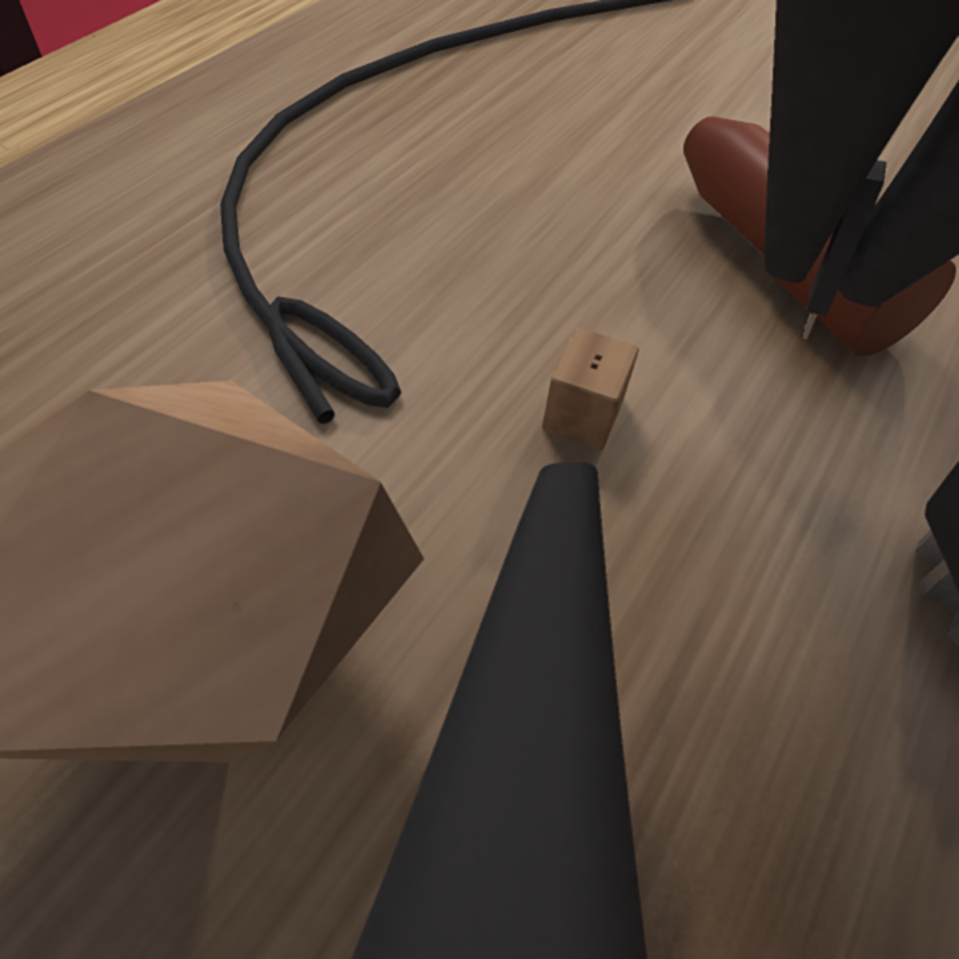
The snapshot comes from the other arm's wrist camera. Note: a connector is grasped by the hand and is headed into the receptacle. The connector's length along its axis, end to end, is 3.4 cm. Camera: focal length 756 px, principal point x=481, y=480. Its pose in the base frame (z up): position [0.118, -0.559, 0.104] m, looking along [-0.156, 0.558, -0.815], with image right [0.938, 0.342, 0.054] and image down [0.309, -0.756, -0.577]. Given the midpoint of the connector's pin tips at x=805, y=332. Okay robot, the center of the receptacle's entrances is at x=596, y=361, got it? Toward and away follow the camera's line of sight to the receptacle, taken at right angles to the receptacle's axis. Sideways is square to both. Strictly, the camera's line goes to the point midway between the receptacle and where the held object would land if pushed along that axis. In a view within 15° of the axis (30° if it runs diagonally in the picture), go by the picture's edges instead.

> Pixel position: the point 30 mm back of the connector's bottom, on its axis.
x=864, y=191
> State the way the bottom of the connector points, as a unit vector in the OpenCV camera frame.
[0.04, 0.58, 0.81]
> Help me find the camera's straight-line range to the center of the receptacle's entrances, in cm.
15.0 cm
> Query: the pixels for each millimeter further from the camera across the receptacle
3.7
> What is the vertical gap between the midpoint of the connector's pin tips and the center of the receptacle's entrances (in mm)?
8.0 mm
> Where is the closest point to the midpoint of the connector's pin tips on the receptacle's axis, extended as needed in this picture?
x=604, y=331
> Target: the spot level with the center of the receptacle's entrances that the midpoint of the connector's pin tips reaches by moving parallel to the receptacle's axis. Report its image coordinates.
x=789, y=362
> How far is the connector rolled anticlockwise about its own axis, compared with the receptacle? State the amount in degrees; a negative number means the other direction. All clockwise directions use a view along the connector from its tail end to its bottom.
1.6
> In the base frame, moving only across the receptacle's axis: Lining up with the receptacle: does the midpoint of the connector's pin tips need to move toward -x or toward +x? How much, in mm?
-x, 35.6 mm
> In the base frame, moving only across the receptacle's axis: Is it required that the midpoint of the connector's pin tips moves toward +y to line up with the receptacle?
No
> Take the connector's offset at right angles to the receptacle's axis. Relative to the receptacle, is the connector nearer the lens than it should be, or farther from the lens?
Farther
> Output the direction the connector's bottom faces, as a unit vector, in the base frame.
[0.09, 0.03, -1.00]
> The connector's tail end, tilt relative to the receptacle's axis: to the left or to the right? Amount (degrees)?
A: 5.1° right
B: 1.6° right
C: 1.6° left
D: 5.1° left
D
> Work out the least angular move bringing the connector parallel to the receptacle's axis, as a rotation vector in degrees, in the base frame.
[-2, 5, 0]
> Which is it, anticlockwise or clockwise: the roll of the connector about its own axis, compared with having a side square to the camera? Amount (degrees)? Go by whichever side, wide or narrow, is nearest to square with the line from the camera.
Anticlockwise, 7.6°
